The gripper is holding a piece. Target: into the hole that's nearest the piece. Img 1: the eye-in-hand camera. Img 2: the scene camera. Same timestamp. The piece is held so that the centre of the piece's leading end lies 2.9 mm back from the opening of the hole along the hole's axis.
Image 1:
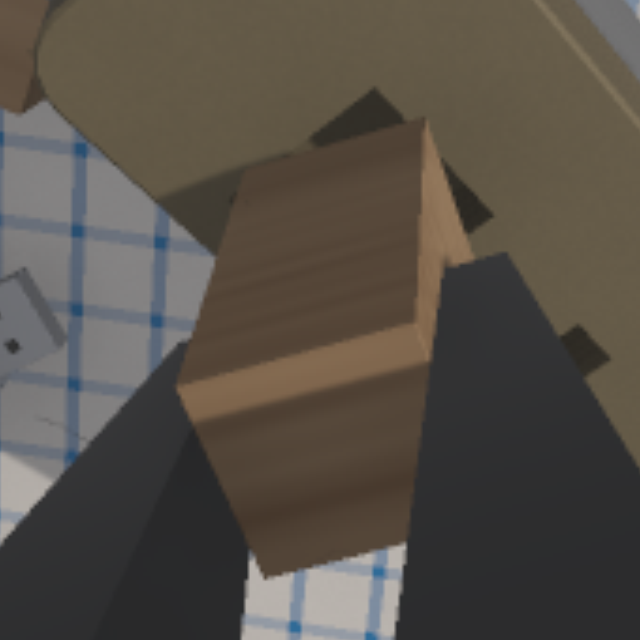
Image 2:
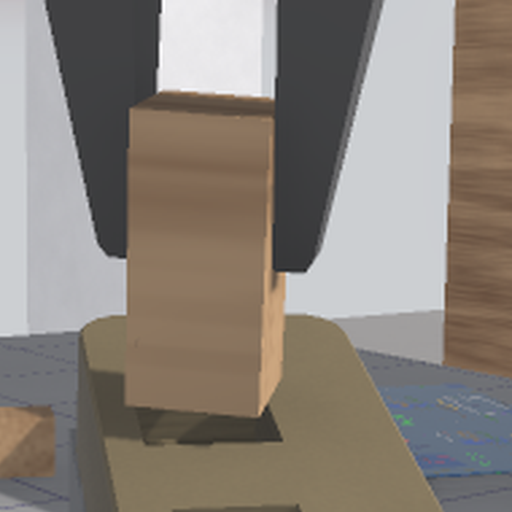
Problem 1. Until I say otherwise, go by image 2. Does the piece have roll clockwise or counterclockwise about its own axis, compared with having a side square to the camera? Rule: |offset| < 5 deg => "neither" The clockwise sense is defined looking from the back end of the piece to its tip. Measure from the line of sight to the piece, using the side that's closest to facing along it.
Clockwise
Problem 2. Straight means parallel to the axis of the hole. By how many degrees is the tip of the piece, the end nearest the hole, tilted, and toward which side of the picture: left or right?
2° to the right
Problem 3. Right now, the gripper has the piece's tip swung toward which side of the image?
Right
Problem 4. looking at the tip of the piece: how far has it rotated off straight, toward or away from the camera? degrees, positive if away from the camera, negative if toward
-8°
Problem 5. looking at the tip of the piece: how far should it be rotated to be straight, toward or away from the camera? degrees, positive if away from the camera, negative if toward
+8°
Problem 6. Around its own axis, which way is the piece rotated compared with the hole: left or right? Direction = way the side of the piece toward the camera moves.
Left
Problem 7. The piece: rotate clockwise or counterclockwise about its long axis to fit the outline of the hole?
Counterclockwise
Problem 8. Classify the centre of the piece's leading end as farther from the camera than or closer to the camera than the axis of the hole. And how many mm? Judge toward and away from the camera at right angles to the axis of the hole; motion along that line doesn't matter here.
0 mm
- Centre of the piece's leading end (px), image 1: (365, 225)
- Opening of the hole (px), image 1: (362, 208)
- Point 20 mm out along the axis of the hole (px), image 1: (372, 336)
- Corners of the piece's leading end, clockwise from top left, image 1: (244, 168), (425, 116), (480, 279), (309, 326)
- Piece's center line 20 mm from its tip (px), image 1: (351, 336)
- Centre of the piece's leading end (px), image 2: (206, 391)
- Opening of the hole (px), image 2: (204, 411)
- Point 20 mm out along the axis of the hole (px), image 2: (213, 266)
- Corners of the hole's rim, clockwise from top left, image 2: (128, 382), (258, 380), (283, 442), (144, 445)
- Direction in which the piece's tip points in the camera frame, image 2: [-0.06, 0.95, 0.31]
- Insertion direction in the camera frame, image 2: [-0.10, 0.90, 0.43]
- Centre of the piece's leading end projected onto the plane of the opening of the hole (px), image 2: (204, 411)
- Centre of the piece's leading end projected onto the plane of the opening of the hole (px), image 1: (363, 208)
